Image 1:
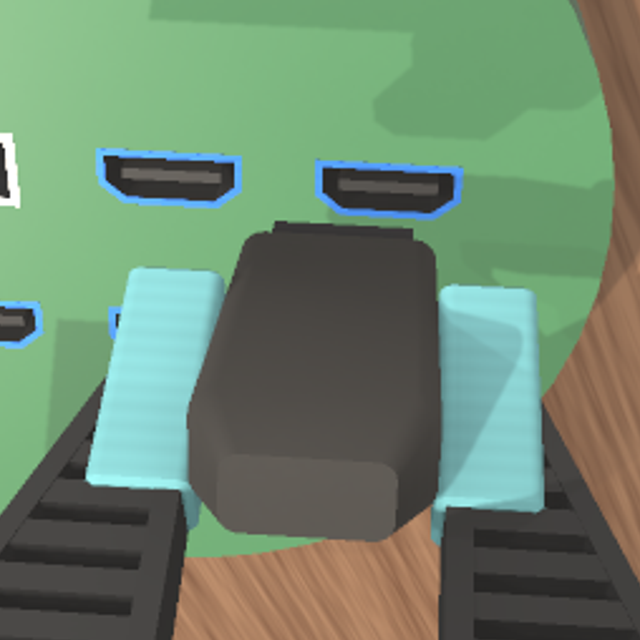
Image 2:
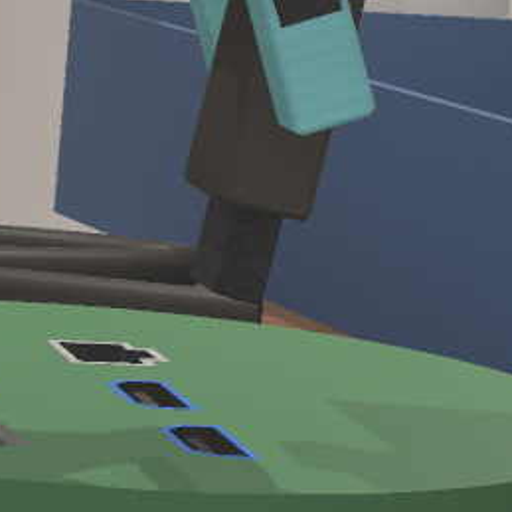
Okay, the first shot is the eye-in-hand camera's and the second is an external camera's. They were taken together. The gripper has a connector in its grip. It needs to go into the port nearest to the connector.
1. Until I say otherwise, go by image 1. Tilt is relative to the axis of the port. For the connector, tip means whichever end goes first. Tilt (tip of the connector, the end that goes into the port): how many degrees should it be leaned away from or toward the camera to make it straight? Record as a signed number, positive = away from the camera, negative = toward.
-10°
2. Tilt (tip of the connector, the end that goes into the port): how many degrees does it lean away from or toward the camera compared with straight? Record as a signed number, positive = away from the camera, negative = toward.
10°
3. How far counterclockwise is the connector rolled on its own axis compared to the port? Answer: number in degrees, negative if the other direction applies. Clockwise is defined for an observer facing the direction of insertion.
0
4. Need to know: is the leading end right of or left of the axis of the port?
Left
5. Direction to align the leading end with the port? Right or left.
Right
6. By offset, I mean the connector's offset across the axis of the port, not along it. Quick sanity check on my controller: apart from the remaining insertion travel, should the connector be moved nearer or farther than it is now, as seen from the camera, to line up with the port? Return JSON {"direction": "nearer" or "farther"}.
{"direction": "farther"}
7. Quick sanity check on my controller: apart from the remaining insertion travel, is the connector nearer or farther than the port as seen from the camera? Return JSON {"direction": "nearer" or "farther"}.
{"direction": "nearer"}
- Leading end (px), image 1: [343, 244]
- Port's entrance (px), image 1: [388, 190]
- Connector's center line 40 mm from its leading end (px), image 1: [313, 448]
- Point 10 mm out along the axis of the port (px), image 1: [385, 236]
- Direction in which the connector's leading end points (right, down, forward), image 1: [0.05, -0.36, 0.93]
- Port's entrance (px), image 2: [205, 440]
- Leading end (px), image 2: [222, 289]
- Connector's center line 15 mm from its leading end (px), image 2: [259, 142]
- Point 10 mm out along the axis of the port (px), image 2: [214, 339]
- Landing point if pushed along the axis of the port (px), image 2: [209, 433]
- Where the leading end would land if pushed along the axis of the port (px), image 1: [350, 177]
